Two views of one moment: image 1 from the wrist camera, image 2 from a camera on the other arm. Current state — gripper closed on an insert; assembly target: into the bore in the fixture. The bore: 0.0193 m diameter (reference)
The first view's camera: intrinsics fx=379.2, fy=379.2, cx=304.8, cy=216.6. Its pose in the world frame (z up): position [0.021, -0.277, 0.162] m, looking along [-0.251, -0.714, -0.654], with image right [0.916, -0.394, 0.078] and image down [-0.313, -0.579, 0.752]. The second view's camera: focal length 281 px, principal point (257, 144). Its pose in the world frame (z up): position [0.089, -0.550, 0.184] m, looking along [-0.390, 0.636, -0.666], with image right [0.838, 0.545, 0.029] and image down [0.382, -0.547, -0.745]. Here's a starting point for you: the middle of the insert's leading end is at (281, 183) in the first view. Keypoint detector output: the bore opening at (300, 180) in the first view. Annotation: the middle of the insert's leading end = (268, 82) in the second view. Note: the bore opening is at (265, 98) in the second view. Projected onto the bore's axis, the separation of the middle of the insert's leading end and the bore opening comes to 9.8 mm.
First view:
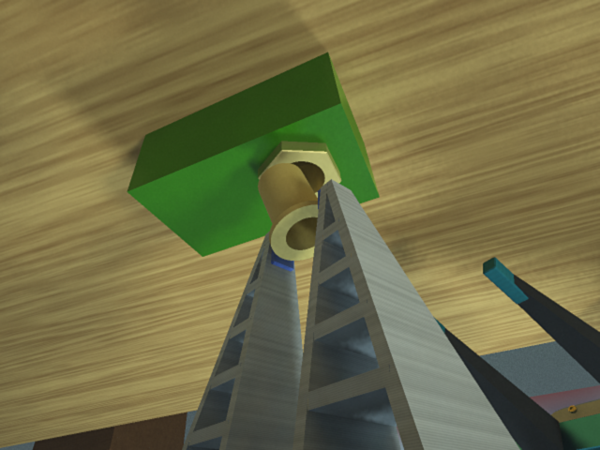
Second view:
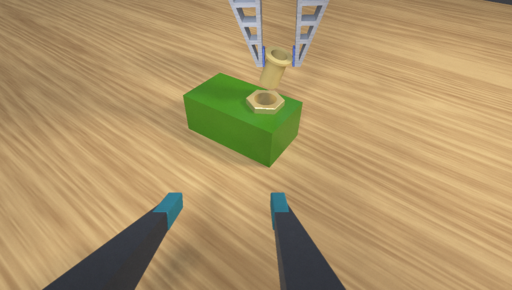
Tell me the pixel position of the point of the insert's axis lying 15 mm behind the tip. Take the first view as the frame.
(294, 209)
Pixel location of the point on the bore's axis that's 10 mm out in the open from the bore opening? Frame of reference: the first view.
(302, 198)
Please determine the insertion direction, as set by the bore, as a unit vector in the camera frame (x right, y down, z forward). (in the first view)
[-0.08, -0.75, 0.65]
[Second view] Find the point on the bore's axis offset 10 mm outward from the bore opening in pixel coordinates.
(266, 88)
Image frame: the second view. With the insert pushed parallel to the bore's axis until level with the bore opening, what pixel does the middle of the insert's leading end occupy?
(268, 92)
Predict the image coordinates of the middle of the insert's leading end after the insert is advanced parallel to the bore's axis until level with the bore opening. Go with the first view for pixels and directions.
(280, 165)
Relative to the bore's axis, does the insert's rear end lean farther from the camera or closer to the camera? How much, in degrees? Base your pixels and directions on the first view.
6 deg closer
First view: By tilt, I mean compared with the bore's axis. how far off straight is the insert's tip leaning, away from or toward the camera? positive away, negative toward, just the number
+6°
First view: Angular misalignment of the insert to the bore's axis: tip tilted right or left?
Left
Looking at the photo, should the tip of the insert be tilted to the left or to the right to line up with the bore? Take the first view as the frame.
To the right.
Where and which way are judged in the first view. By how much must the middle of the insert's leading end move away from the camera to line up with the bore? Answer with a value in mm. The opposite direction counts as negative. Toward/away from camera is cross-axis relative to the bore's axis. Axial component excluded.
+8.6
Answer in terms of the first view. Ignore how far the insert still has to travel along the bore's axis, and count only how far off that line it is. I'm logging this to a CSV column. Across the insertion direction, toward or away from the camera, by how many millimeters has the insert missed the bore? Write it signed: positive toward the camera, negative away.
8.6
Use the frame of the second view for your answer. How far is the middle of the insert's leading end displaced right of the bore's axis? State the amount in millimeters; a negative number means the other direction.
+2.1
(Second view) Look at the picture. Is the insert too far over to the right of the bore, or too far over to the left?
right
